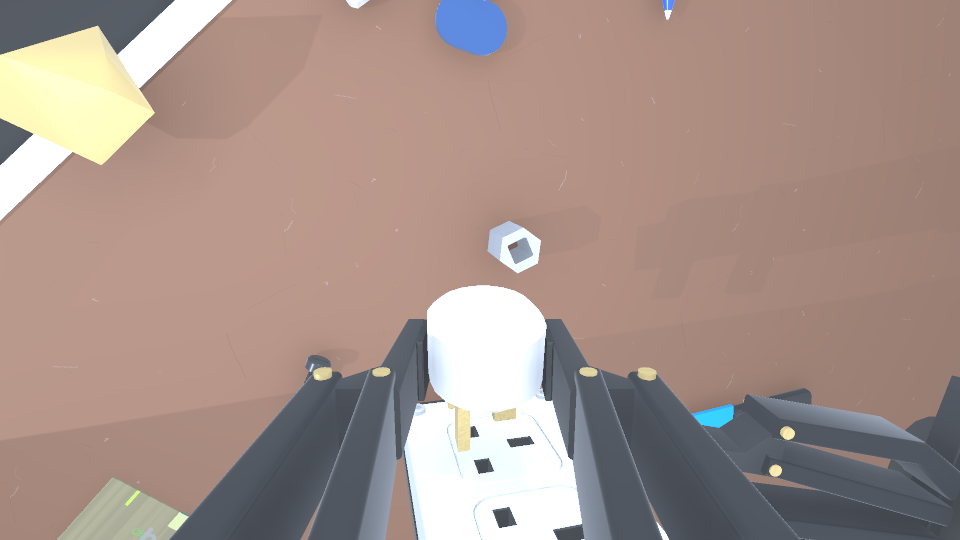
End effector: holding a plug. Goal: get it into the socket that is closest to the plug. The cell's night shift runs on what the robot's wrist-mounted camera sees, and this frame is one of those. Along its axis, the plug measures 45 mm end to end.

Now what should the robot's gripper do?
Tilt the plug's rear end 10° away from the viewer, pivoting on its tip. Move the plug 6.6 mm to the right and 5.1 mm away from the viewer. Then slide it straight in.
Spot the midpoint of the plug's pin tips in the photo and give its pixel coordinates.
(483, 420)
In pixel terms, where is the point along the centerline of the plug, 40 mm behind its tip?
(485, 322)
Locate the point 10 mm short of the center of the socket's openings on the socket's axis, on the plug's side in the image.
(501, 420)
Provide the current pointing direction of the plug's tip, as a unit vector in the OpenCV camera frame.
[-0.02, 0.92, 0.38]
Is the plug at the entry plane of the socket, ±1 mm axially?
No
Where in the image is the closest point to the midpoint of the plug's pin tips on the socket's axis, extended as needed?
(501, 413)
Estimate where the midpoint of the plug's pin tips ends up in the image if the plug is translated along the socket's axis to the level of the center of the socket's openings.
(483, 452)
